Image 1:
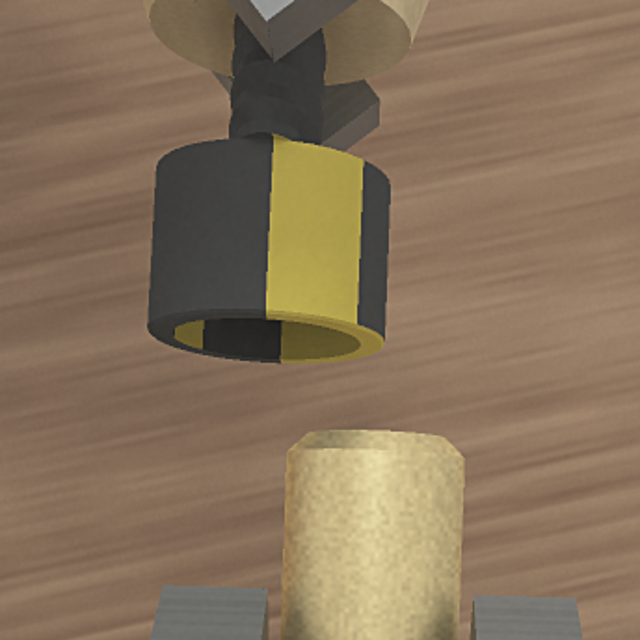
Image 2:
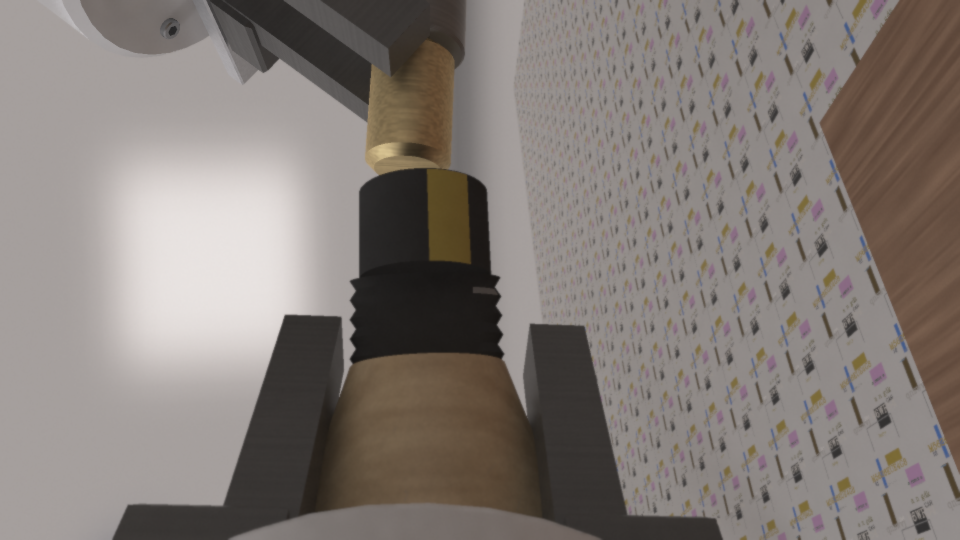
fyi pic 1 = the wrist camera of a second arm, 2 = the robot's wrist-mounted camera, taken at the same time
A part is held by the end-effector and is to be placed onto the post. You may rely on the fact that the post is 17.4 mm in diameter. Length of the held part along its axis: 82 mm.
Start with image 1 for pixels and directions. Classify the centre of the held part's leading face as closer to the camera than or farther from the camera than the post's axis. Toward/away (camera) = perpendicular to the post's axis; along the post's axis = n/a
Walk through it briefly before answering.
Image 1: leading end at (267,340), post at (376,436)
Image 2: leading end at (423,193), post at (407,170)
Let g be the gap along the axis, d the offset away from image 1's camera, and s the offset to the right in image 1
s ≈ -11.2 mm
In image 1 it looks 9.2 mm out along the axis: 1.0 g - 0.08 d = 9.2
In image 2 it looks 3.2 mm across the axis (right is positive): 1.0 d + 0.09 s = 3.2
Solving: g = 9.5 mm, d = 4.2 mm
Answer: farther
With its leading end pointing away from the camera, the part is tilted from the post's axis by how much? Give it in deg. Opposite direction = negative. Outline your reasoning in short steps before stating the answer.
Leading end at (267,340)
20 mm back along its center line: (276,147)
If it were straight, that would be at (274,142)
The difference has a component of 3.9 px farther from the camera
At about 2.86 px/mm, that's 3.9 / 2.86 = 1.4 mm
Its back end leans asin(1.4 / 20) = 4° that way, so its leading end points closer to the camera
Answer: -4
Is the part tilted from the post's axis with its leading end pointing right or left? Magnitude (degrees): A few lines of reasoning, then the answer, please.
Leading end at (267,340)
20 mm back along its center line: (276,147)
If it were straight, that would be at (274,142)
The difference has a component of 1.3 px right
At about 9.95 px/mm, that's 1.3 / 9.95 = 0.1 mm
Its back end leans asin(0.1 / 20) = 0° that way
Answer: 0°
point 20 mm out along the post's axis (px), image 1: (383,233)
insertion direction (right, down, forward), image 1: [-0.03, 1.00, -0.03]
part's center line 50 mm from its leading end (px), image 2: (430,474)
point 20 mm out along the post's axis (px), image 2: (402,264)
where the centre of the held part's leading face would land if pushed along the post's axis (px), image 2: (425,146)
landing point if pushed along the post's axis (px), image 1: (263,434)
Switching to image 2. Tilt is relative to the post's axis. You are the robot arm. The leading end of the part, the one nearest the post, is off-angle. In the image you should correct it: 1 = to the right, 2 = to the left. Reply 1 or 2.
1
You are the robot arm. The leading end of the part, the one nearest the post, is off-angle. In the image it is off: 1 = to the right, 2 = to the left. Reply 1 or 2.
2
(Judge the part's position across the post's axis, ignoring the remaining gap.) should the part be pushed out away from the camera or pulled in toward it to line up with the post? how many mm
pushed out away from the camera, 11.5 mm
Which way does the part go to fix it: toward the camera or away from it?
Away from the camera, 11.5 mm.
